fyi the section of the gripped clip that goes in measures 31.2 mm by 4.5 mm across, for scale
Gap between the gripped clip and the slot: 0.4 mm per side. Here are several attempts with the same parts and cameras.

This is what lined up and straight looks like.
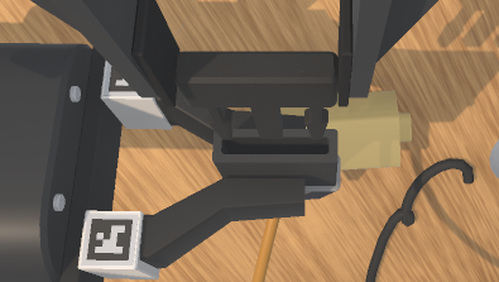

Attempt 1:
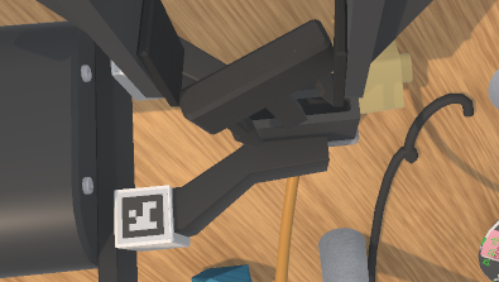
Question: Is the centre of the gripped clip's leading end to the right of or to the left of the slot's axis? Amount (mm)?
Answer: 0.1 mm left
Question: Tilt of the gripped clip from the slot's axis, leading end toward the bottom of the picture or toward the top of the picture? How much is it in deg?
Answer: 0°
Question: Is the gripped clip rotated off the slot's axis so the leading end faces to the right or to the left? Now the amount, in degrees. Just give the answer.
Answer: 10° right
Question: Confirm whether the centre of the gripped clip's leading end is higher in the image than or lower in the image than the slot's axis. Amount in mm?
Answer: 5.8 mm lower
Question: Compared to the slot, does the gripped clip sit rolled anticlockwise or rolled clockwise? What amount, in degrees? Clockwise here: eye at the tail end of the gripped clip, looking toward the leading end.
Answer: 21° anticlockwise
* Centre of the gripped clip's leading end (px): [295, 118]
